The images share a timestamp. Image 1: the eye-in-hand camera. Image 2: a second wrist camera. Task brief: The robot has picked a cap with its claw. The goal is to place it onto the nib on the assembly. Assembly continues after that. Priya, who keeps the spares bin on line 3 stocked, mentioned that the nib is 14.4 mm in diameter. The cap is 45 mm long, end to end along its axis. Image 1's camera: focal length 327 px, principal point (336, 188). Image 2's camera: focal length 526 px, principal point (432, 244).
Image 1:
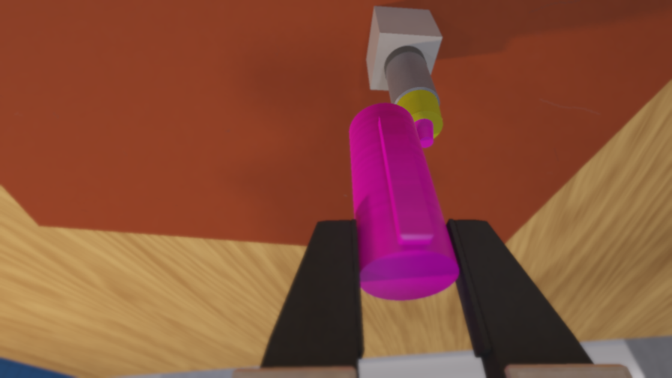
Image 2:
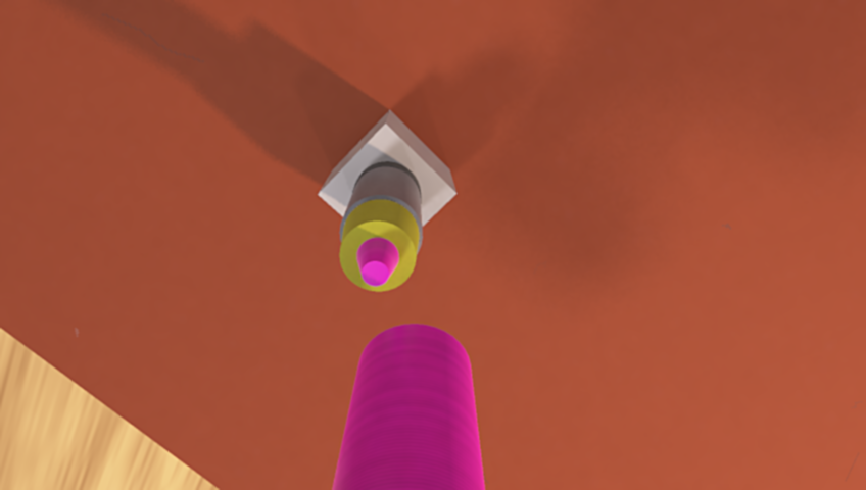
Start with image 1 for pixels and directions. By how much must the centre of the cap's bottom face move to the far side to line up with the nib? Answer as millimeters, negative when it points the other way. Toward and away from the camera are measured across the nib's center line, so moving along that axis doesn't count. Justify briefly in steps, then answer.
Image 1: leading end at (381, 131), nib at (426, 142)
Image 2: leading end at (414, 370), nib at (375, 273)
Let g be the gap along the axis, d the offset away from image 1's camera, and s the offset to the right in image 1
s ≈ -11.5 mm
In image 1 it looks -6.6 mm out along the axis: 0.68 g + 0.73 d + 0.06 s = -6.6
In image 2 it looks 14.5 mm out along the axis: 0.41 g - 0.89 d - 0.2 s = 14.5
Solving: g = 4.0 mm, d = -11.9 mm
=> +11.9
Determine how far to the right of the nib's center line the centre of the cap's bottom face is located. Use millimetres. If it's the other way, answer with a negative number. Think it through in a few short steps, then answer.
Leading end at (381, 131), nib at (426, 142)
Gap along the axis ≈ 4.1 mm
Pushed straight on, it lands at (380, 122)
Its miss has a component of 40.2 px left
Scale that way ≈ 3.48 px/mm
Offset = 40.2 / 3.48 = 11.6 mm
=> -11.6
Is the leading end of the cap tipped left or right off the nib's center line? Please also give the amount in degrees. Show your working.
Leading end at (381, 131)
30 mm back along its center line: (396, 214)
If it were straight, that would be at (395, 218)
The difference has a component of 2.6 px right
At about 4.67 px/mm, that's 2.6 / 4.67 = 0.6 mm
Its back end leans asin(0.6 / 30) = 1° that way, so its leading end points left
=> 1° left
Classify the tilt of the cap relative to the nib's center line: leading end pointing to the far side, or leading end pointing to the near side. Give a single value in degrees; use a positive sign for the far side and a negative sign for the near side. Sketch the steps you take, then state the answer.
Leading end at (381, 131)
30 mm back along its center line: (396, 214)
If it were straight, that would be at (395, 218)
The difference has a component of 3.8 px to the near side
At about 2.74 px/mm, that's 3.8 / 2.74 = 1.4 mm
Its back end leans asin(1.4 / 30) = 3° that way, so its leading end points to the far side
=> +3
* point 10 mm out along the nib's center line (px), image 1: (432, 165)
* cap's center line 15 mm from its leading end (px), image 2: (411, 438)
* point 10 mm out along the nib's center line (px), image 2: (370, 303)
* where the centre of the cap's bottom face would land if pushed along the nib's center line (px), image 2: (414, 356)
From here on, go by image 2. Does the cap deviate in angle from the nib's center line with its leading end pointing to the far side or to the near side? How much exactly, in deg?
2° to the near side
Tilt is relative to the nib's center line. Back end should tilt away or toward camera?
toward
